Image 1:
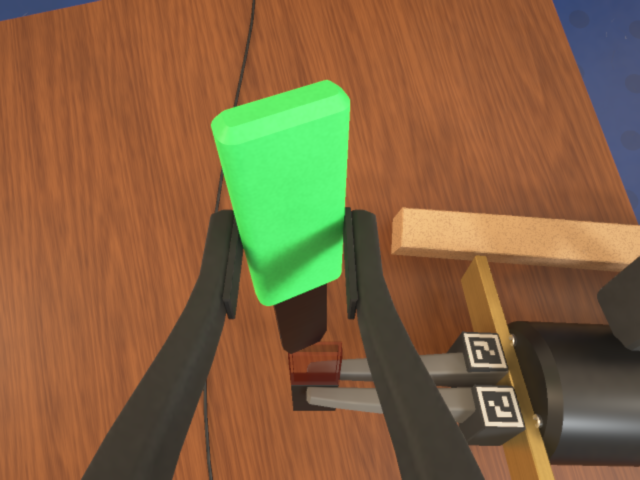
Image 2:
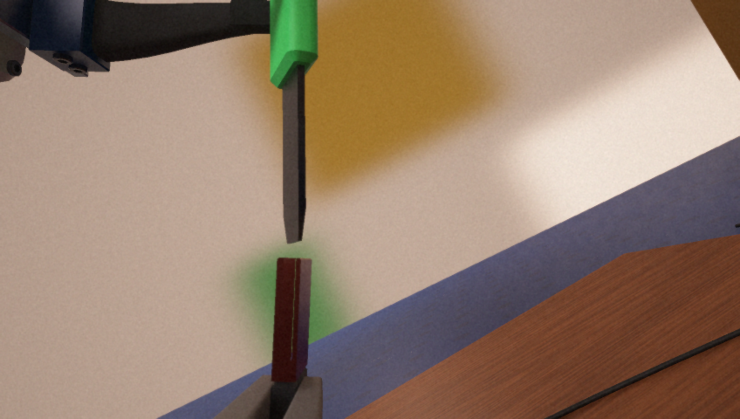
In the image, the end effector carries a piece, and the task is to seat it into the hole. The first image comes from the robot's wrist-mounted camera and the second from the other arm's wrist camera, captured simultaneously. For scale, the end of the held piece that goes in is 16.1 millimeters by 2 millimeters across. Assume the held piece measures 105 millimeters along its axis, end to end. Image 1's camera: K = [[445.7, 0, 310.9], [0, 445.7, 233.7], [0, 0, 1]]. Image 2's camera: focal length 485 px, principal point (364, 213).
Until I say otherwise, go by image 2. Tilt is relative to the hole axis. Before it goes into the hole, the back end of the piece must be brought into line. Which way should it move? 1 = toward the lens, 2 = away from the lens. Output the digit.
1
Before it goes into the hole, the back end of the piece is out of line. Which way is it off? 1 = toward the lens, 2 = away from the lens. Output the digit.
2
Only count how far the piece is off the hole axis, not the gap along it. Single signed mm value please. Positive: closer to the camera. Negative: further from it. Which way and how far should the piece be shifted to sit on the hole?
3.8
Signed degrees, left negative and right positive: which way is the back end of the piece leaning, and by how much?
-3°
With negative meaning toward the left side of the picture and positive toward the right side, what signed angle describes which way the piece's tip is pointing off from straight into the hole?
+3°
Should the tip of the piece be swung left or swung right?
It should be swung left.
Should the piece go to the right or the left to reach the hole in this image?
The right
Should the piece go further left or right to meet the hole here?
right
